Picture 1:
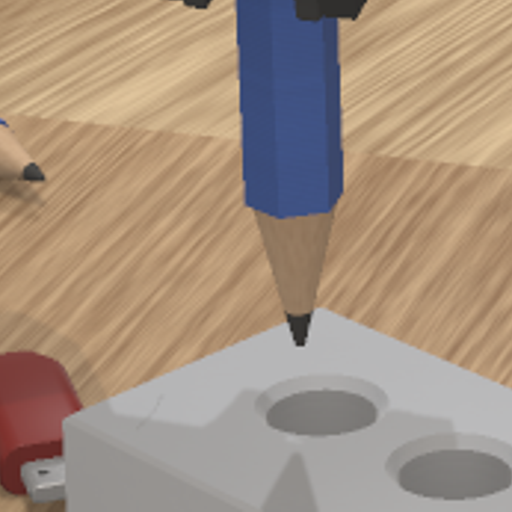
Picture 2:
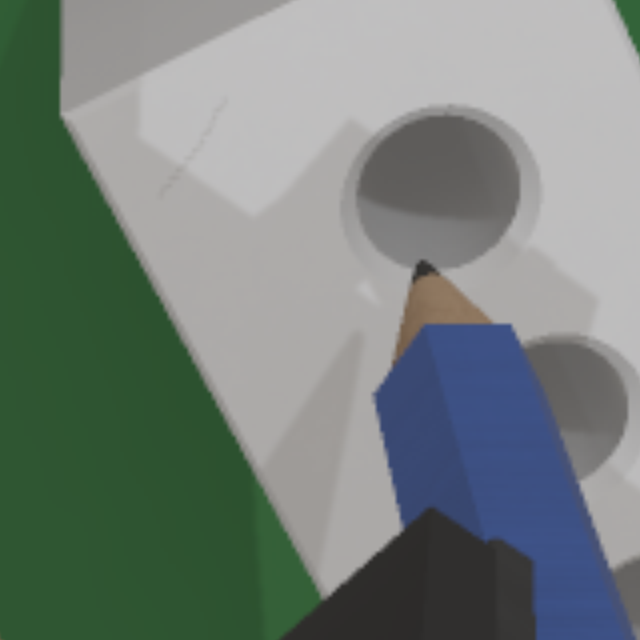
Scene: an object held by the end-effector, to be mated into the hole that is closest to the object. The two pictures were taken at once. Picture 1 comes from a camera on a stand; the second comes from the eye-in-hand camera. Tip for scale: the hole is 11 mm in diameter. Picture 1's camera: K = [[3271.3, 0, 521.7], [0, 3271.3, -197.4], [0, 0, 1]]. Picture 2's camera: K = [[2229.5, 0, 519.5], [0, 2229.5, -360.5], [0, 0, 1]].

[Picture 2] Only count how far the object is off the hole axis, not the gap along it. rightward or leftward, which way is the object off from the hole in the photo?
leftward
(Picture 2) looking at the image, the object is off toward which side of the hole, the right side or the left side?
the left side
